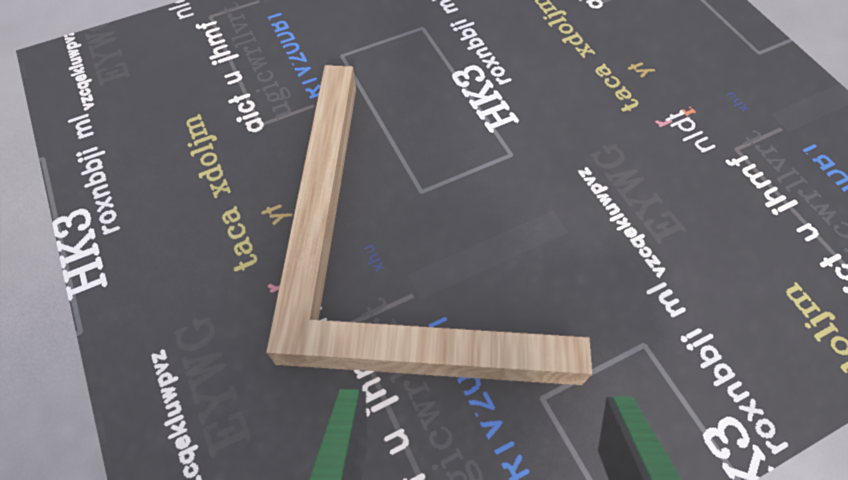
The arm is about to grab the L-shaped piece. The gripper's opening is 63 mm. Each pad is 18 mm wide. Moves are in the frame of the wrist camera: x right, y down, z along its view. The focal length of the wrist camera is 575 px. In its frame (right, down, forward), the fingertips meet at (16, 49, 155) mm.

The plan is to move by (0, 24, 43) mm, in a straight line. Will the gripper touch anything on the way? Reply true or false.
false

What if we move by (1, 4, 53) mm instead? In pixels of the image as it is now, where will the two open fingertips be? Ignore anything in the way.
(384, 383) and (558, 387)

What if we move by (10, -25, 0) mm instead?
(403, 326) and (638, 331)

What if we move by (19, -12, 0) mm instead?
(435, 372) and (670, 378)

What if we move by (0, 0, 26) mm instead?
(375, 392) and (576, 397)

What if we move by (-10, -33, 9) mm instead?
(336, 293) and (557, 298)

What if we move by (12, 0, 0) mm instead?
(410, 417) and (644, 423)
